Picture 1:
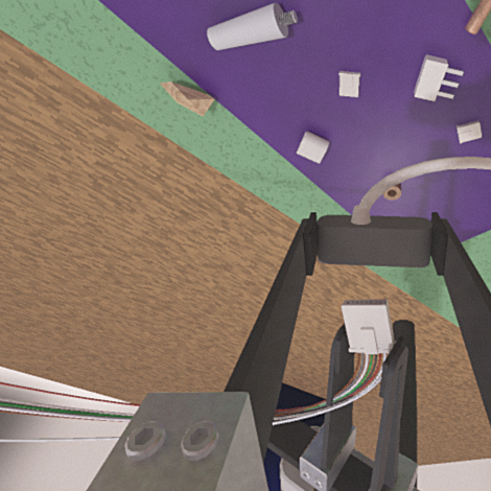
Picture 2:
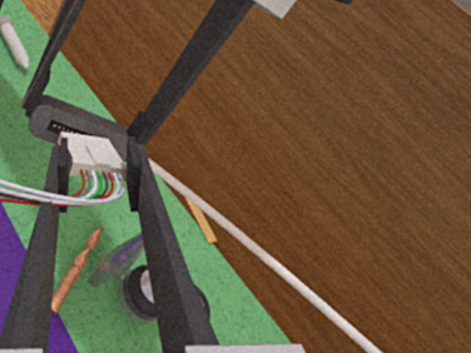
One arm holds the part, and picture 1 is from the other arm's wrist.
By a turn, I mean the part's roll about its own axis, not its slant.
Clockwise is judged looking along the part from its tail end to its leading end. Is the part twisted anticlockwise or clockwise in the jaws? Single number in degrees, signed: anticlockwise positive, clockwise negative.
-17

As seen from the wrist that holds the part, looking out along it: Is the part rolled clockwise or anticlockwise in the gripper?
clockwise

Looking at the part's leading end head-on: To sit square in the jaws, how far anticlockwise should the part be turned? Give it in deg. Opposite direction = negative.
-17
